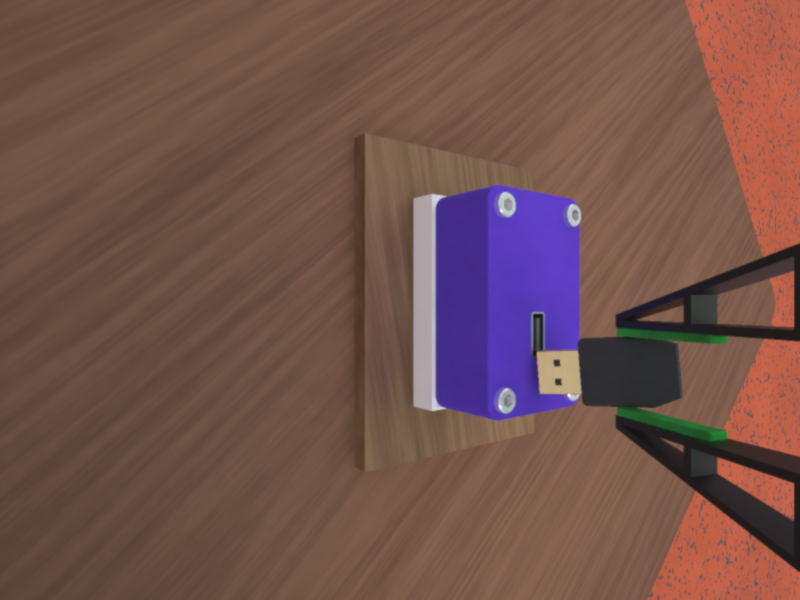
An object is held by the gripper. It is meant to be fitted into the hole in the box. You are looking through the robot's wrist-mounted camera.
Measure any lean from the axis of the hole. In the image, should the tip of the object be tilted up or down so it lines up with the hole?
up

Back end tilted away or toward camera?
away

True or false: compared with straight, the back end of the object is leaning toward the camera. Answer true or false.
false

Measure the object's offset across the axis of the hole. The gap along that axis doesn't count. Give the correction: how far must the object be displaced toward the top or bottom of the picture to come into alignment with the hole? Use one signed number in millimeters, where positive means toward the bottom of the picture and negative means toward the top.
-10.5 mm

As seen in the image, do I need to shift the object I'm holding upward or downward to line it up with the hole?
upward

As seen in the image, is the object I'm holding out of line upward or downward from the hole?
downward
